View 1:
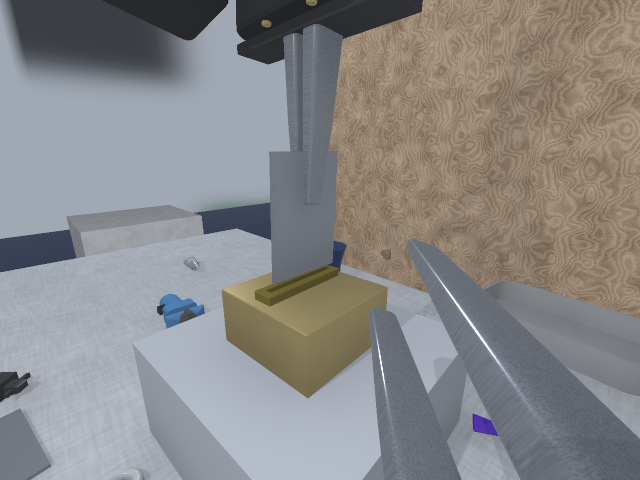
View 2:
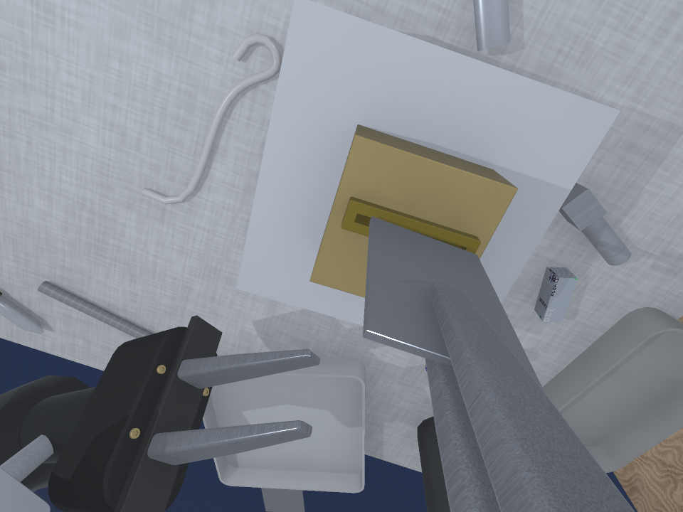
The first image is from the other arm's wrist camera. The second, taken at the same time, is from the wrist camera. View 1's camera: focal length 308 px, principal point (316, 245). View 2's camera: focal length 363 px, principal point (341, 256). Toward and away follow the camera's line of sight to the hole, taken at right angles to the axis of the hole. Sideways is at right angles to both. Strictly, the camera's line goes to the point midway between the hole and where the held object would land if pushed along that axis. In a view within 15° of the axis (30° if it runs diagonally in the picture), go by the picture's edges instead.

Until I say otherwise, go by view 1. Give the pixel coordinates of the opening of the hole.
(300, 278)
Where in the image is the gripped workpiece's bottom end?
(304, 272)
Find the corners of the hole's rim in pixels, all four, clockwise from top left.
(265, 290), (324, 266), (329, 268), (270, 292)
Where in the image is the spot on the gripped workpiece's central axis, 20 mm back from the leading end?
(305, 242)
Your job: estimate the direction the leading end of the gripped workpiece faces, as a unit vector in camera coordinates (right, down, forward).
[-0.03, 0.94, 0.33]
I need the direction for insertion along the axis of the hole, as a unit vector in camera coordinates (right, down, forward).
[0.00, 0.96, 0.29]
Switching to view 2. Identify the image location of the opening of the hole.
(410, 235)
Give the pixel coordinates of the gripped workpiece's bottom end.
(423, 238)
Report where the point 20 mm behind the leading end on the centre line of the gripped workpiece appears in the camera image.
(429, 260)
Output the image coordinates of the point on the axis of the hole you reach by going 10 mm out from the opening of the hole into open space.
(413, 244)
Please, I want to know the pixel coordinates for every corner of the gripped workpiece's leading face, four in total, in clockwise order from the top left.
(371, 215), (477, 254), (474, 259), (369, 221)
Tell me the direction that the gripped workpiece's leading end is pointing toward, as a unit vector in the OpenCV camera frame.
[0.09, -0.48, 0.87]
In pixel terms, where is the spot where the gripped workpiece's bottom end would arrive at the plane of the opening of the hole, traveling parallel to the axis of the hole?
(423, 236)
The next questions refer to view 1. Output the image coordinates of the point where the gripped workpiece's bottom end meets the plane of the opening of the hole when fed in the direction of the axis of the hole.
(304, 275)
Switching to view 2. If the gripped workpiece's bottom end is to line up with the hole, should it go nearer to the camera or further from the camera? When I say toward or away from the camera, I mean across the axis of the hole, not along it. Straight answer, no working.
Nearer
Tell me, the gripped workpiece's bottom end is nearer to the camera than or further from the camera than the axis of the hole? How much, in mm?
2 mm further
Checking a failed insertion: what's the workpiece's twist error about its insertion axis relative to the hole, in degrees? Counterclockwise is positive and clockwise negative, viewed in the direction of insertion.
-2.6°
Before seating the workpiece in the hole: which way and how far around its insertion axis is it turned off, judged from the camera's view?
clockwise 2.6°
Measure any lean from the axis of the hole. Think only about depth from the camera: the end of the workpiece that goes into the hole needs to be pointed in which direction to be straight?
Away from the camera
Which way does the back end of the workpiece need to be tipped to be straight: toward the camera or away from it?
The back end needs to be tipped toward the camera.
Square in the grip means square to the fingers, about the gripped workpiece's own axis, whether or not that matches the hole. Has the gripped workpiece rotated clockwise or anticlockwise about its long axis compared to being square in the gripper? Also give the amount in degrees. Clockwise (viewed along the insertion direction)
0.1° clockwise
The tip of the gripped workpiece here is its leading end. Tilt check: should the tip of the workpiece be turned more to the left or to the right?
left
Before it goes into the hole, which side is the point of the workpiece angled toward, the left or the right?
It's angled toward the right.
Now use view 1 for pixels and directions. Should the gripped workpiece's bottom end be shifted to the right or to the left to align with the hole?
Left
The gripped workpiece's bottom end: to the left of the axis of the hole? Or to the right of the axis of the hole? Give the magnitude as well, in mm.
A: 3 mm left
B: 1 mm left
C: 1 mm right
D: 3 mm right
D
